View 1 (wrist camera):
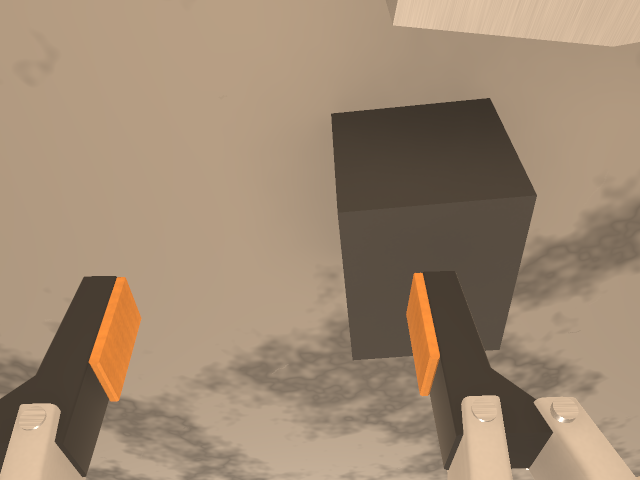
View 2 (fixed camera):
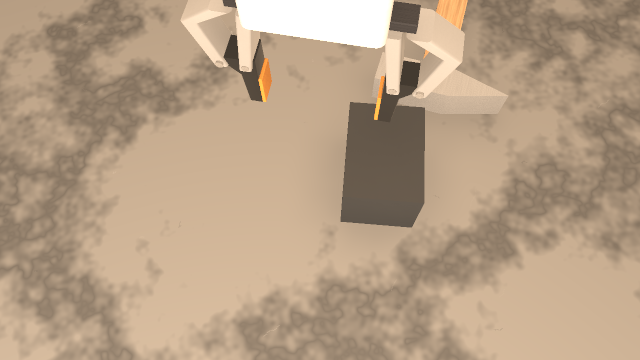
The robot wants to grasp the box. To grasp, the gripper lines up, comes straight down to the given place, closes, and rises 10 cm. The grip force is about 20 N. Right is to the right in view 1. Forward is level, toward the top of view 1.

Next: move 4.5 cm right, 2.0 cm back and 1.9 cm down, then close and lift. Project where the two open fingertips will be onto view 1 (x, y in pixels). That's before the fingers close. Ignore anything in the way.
(316, 287) and (542, 283)

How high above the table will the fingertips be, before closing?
4.5 cm

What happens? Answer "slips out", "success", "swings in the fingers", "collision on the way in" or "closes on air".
success

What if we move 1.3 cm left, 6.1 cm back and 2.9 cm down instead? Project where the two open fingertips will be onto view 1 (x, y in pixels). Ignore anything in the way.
(158, 343) and (344, 340)

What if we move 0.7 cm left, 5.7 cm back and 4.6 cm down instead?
(180, 299) and (357, 296)

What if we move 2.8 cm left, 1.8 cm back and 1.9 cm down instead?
(69, 286) and (300, 283)

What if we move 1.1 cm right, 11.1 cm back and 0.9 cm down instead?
(234, 453) and (402, 450)

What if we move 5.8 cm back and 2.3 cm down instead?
(189, 351) and (381, 348)

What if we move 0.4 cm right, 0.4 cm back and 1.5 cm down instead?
(166, 263) and (415, 259)

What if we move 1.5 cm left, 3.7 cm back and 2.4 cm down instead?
(132, 314) and (340, 310)

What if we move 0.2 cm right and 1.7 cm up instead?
(126, 356) and (429, 351)
